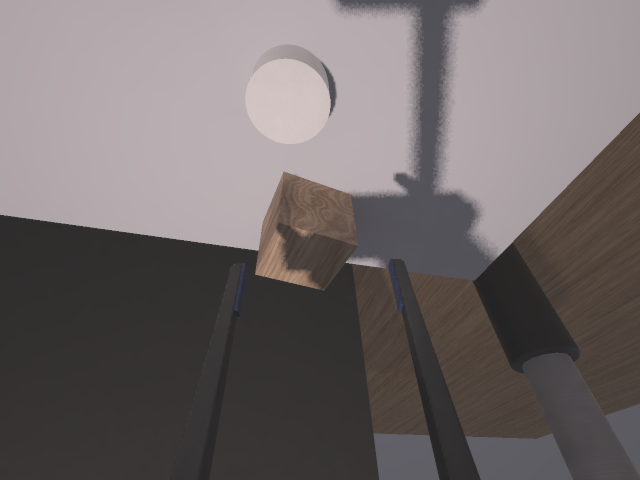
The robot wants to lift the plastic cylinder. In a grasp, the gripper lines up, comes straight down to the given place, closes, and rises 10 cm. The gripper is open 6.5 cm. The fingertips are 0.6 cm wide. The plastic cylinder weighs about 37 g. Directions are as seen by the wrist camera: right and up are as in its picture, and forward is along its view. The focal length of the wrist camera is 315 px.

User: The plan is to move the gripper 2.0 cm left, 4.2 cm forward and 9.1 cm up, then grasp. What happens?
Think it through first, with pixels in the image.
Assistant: Open fingertips: (230, 106) and (340, 103)
Their height above the table: 1.0 cm
Way in: clear.
The fingers overlap it by 1.4 cm from their tips.
Width at the pads: 4.5 cm
Once gripped, the pads press on it about 5° from head-on.
Weight: about 37 g
Center of mass: (289, 96), 0.6 cm horizontally from the middle of where it's gripped
The pads can hold that.
Answer: It's held firmly, and lifts cleanly.
